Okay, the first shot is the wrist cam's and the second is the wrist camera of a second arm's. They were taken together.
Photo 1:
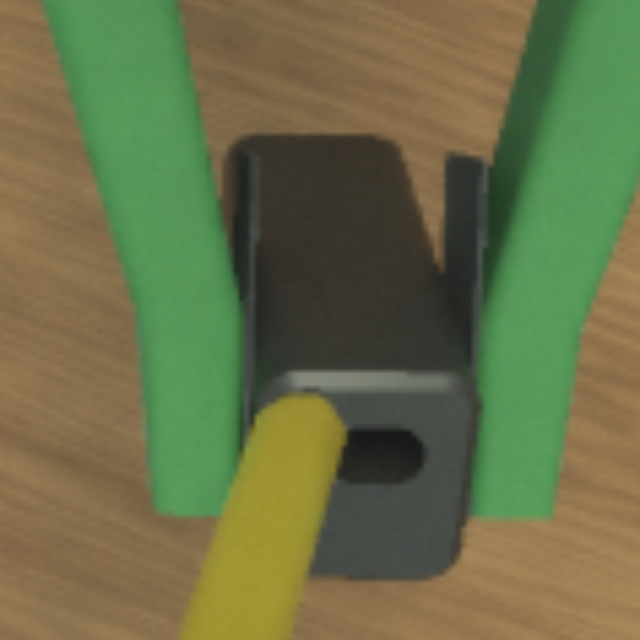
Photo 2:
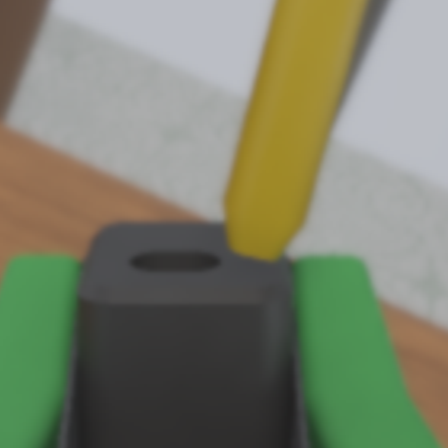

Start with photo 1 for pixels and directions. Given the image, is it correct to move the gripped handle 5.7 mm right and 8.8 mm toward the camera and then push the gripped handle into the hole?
Not yet. That move goes the wrong way. Swing the gripped handle's tail end 13° right and 5° away from the camera, pivoting on its leading end. Move the gripped handle 5.7 mm right and 8.8 mm away from the camera. Then push it straight in.
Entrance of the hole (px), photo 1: (377, 456)
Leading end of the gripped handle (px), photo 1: (306, 410)
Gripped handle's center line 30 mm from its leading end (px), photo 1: (249, 587)
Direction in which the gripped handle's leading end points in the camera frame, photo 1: [0.25, -0.50, 0.83]
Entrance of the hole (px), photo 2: (175, 261)
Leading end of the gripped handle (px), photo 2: (253, 251)
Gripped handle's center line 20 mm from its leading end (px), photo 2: (306, 53)
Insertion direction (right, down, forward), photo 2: [0.00, 0.99, 0.16]
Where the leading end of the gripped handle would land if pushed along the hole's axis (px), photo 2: (253, 285)
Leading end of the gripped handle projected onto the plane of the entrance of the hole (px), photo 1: (302, 392)

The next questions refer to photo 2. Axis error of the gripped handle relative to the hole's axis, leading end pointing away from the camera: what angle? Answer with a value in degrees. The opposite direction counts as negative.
1

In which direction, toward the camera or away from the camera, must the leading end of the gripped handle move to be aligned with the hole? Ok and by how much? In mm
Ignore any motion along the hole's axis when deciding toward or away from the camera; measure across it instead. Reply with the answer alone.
Away, 7.1 mm

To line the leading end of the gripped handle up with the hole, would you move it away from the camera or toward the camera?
Away
